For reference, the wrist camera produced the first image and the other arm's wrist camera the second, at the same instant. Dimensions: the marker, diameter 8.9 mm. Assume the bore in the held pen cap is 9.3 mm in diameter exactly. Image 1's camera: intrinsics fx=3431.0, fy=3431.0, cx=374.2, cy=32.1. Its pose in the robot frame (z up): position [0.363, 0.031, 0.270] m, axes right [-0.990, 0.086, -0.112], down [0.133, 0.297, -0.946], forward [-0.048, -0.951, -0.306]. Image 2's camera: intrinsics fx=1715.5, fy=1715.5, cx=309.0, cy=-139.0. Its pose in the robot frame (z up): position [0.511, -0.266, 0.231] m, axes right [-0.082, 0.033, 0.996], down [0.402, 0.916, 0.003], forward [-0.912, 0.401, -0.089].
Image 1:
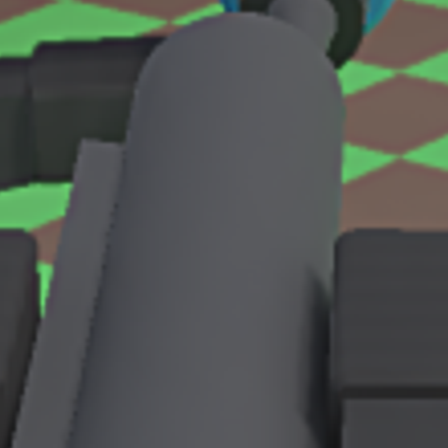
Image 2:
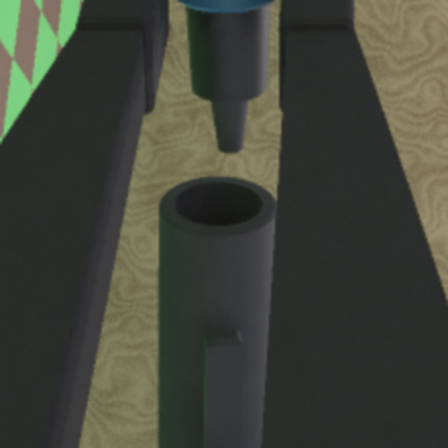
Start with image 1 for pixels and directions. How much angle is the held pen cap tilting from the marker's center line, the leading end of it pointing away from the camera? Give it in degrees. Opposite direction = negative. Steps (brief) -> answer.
Leading end at [239, 108]
30 mm back along its center line: [212, 333]
If it were straight, that would be at [213, 316]
The difference has a component of 17.1 px farther from the camera
At about 17.98 px/mm, that's 17.1 / 17.98 = 1.0 mm
Its rear end leans asin(1.0 / 30) = 2° that way, so its leading end points closer to the camera
=> -2
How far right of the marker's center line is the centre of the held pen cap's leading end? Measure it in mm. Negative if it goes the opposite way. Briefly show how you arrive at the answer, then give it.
Leading end at [239, 108], marker at [297, 61]
Gap along the axis ≈ 4.7 mm
Pushed straight on, it lands at [243, 81]
Its miss has a component of 52.3 px left
Scale that way ≈ 16.59 px/mm
Offset = 52.3 / 16.59 = 3.2 mm
=> -3.2
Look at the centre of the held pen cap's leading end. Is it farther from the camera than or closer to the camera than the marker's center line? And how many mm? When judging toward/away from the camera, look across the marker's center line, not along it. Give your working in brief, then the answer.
Image 1: leading end at [239, 108], marker at [297, 61]
Image 2: leading end at [218, 203], marker at [230, 147]
Let g be the gap along the axis, d the offset away from image 1's camera, and s the offset to the right in image 1
s ≈ -3.1 mm
In image 1 it looks 3.1 mm out along the axis: 0.34 g + 0.94 d + 0.02 s = 3.1
In image 2 it looks 5.7 mm out along the axis: 0.89 g + 0.04 d - 0.46 s = 5.7
Solving: g = 4.7 mm, d = 1.7 mm
=> farther, 1.7 mm
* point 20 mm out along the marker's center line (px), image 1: [287, 185]
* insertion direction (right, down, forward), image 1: [0.01, -0.33, 0.94]
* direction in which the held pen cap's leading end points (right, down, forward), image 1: [0.01, -0.36, 0.93]
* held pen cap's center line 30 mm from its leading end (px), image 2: [214, 445]
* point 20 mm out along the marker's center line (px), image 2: [233, 311]
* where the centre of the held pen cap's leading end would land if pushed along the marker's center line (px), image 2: [217, 163]
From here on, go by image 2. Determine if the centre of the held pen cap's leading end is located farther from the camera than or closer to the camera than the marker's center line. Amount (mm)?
closer, 3.3 mm
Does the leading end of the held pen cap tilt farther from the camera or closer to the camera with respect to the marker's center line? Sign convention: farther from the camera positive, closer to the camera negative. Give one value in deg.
0
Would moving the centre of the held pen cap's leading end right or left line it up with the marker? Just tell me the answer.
right
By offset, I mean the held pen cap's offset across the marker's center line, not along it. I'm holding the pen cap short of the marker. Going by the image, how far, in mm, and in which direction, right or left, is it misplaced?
1.4 mm, left
